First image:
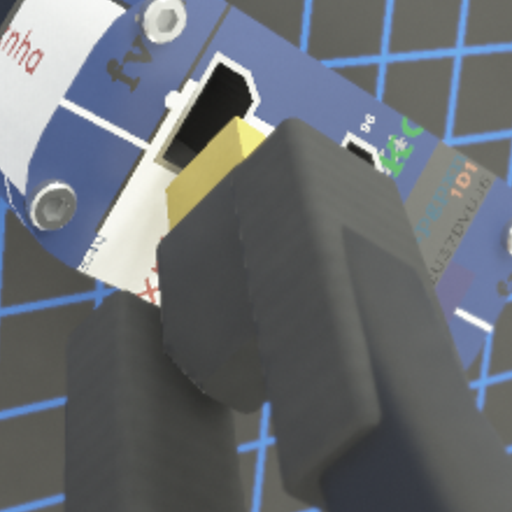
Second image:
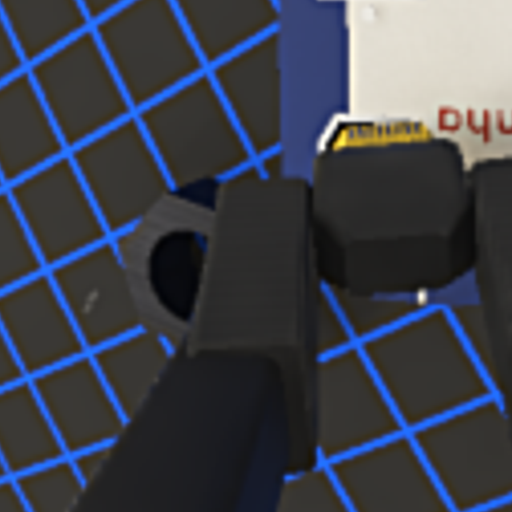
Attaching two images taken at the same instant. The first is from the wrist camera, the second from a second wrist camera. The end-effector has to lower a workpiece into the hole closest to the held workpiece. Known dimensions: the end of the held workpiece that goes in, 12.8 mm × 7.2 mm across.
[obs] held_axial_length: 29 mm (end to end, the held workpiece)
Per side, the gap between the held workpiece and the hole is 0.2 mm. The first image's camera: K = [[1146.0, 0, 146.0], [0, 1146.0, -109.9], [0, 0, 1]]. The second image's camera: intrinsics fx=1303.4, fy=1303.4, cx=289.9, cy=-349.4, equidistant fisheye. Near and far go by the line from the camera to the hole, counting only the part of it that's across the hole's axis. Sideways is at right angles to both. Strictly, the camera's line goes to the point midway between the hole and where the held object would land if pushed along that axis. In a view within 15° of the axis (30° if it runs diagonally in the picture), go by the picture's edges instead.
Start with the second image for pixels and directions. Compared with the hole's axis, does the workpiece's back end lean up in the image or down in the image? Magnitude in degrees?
Down, 21.8 degrees

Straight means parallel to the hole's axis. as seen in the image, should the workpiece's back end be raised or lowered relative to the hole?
it should be raised.

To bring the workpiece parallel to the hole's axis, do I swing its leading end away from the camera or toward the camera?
Toward

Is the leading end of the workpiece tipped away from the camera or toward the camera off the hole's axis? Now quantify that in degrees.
Away, 18.0 degrees

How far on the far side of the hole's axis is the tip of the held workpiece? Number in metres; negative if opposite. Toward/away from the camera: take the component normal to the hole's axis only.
-0.0037

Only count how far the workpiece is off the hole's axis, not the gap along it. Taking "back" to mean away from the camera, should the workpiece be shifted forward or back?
back
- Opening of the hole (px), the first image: [212, 121]
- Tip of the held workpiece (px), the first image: [224, 166]
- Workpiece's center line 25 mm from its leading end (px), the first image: [252, 334]
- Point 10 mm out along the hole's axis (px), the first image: [258, 153]
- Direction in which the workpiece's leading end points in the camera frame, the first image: [-0.05, -0.43, 0.90]
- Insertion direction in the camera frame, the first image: [-0.46, -0.18, 0.87]
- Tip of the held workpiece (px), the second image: [385, 150]
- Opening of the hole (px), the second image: [373, 152]
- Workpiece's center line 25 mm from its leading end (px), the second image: [395, 245]
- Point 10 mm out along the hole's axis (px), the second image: [338, 169]
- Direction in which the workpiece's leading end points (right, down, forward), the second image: [0.03, -0.02, 1.00]
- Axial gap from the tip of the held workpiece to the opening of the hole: 0.0043 m
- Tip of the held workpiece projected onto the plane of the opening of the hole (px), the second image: [399, 143]
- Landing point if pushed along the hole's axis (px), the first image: [205, 152]

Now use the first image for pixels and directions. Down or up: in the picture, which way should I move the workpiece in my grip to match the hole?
up

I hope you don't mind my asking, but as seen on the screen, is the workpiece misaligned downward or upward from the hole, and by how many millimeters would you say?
Downward, 3.4 mm
